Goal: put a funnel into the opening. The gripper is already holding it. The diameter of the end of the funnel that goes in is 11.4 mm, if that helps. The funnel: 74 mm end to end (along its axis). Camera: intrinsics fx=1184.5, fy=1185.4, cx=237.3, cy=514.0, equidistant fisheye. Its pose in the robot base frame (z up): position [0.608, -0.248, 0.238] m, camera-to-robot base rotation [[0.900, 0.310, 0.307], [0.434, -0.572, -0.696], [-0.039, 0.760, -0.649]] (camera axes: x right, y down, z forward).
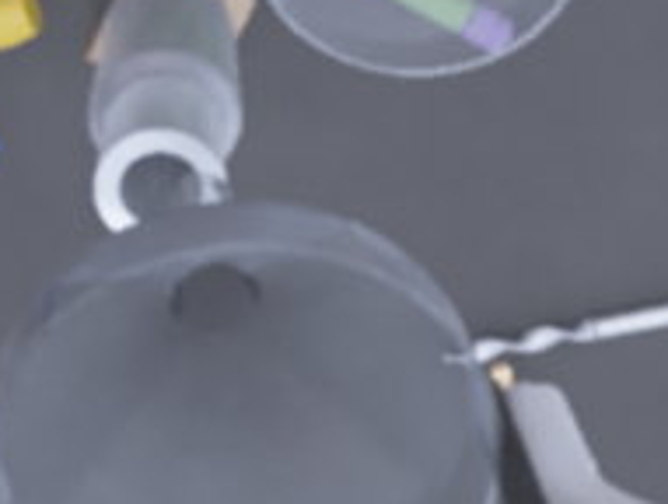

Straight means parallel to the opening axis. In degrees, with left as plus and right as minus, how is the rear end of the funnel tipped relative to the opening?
-3°
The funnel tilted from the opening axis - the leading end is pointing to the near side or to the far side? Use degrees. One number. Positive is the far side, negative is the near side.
+4
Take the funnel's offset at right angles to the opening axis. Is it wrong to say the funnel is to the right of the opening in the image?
No
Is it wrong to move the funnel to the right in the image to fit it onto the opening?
Yes
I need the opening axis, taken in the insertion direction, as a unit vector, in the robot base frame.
[0.00, -0.16, -0.99]
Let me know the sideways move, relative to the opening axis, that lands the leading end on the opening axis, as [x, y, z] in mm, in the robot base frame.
[-4.5, -4.9, 0.8]
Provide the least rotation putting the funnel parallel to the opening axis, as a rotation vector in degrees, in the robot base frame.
[5, -1, 0]
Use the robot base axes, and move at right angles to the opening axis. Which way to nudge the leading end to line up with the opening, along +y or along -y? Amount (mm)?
-y, 5 mm
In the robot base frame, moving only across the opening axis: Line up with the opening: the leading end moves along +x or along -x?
-x
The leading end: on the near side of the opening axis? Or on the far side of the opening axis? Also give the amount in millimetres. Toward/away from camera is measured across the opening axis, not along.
Near side, 3 mm
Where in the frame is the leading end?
(200, 199)
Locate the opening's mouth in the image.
(160, 189)
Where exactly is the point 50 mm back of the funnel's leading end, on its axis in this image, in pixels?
(225, 363)
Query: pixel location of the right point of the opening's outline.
(203, 190)
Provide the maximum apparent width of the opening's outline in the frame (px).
86 px
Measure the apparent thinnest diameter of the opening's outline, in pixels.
76 px
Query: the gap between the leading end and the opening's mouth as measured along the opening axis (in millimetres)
9 mm
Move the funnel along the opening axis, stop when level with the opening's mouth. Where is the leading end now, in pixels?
(199, 174)
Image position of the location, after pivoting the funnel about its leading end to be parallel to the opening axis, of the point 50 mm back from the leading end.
(202, 391)
